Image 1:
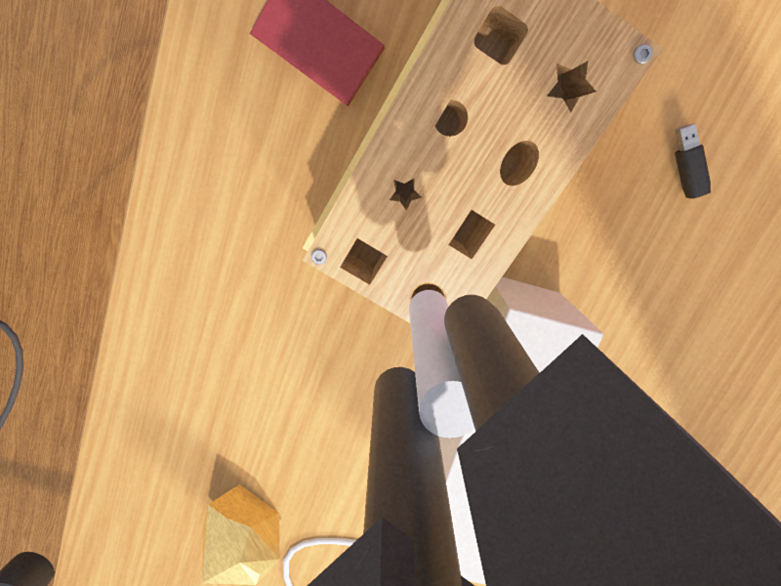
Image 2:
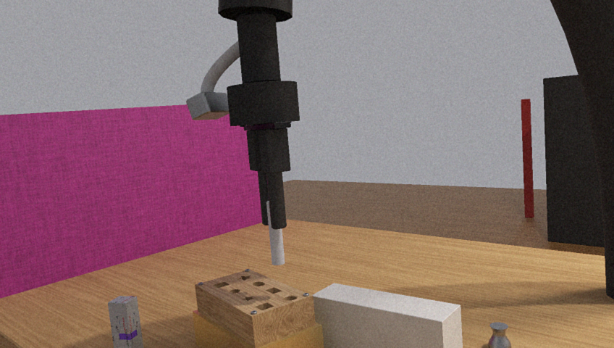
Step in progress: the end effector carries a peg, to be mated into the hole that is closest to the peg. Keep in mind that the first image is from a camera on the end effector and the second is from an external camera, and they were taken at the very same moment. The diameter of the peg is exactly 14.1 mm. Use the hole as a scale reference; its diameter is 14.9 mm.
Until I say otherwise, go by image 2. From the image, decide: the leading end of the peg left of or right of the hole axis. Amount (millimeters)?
9.2 mm left
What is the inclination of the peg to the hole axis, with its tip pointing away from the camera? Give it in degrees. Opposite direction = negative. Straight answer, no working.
-1
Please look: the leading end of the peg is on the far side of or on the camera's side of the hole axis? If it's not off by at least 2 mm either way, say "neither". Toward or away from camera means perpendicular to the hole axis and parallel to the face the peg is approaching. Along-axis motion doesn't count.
far side
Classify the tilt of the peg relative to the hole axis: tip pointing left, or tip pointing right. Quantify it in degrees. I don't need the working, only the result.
0 degrees
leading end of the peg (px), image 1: (428, 308)
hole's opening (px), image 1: (428, 300)
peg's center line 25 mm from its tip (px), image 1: (434, 335)
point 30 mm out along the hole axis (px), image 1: (431, 324)
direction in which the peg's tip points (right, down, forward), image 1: [0.00, -0.29, 0.96]
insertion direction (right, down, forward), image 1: [0.03, -0.29, 0.96]
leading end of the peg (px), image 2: (278, 263)
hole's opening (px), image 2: (290, 297)
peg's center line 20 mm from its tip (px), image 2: (276, 245)
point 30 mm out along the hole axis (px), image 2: (287, 271)
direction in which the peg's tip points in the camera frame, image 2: [0.08, 0.99, 0.10]
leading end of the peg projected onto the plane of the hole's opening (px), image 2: (281, 297)
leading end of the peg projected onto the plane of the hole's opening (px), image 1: (424, 279)
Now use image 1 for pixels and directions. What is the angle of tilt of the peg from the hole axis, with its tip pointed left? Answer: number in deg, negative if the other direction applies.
1
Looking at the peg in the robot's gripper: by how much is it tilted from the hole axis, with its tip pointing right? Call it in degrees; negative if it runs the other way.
-1
